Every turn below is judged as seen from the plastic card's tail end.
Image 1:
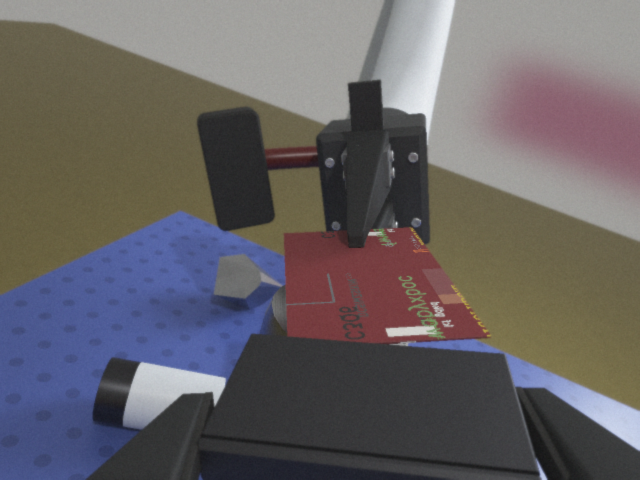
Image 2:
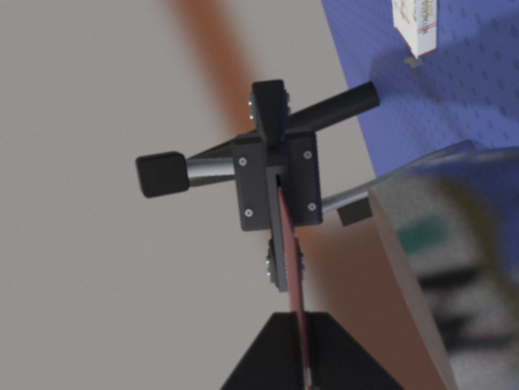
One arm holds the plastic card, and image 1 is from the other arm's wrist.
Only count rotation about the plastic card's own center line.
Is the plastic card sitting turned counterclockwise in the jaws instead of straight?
yes
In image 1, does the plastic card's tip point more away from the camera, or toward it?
toward
